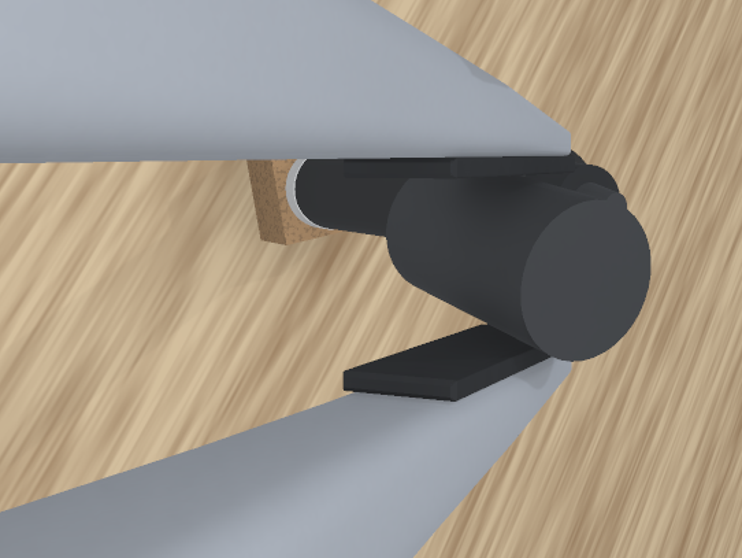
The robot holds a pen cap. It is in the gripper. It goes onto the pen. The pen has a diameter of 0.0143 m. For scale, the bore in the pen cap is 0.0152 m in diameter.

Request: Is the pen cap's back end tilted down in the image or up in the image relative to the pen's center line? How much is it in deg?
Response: down, 8 deg
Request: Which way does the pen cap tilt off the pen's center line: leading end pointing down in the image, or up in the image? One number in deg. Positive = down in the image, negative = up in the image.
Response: -8
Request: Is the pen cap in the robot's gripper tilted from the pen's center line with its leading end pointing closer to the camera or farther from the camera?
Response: closer
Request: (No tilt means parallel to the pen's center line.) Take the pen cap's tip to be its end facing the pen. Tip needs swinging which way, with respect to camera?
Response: Away from the camera.
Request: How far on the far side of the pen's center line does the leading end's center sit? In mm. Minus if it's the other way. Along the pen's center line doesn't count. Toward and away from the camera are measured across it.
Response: -30.5
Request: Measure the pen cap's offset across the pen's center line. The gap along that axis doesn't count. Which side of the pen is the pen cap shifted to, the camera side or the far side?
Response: The camera side, 30.5 mm.
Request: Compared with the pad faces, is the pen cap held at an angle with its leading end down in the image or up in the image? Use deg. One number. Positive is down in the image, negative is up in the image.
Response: -8
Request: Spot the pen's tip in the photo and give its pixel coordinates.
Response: (616, 206)
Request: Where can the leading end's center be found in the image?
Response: (447, 225)
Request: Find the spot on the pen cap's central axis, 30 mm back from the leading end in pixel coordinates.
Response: (582, 278)
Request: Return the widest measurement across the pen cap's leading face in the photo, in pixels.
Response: 137 px
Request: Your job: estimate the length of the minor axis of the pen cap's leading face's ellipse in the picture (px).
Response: 114 px
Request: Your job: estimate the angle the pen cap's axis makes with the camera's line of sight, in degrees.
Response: 32 deg
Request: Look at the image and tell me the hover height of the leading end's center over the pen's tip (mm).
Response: 2.3 mm
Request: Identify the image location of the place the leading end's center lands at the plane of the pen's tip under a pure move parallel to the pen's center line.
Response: (439, 224)
